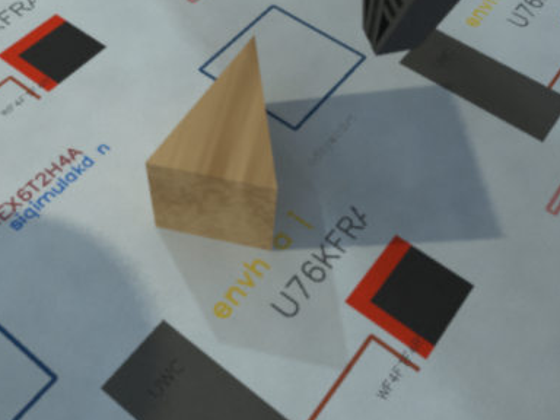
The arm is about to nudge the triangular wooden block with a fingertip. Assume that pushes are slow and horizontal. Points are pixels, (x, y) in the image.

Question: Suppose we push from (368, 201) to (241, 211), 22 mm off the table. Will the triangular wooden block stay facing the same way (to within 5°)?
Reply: No.
